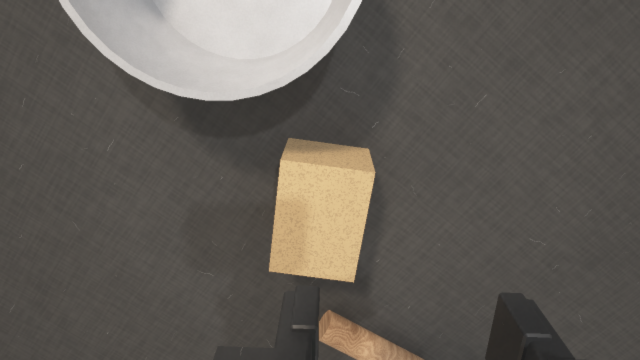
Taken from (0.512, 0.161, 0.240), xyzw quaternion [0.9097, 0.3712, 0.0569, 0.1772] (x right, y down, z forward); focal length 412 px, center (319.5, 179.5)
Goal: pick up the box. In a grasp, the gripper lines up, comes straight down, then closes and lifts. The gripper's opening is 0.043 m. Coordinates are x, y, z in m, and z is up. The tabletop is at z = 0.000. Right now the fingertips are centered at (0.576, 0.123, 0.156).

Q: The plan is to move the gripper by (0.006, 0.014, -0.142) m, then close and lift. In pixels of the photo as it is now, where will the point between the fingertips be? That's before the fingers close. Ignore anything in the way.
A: (390, 142)

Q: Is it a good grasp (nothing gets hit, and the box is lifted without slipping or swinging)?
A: No
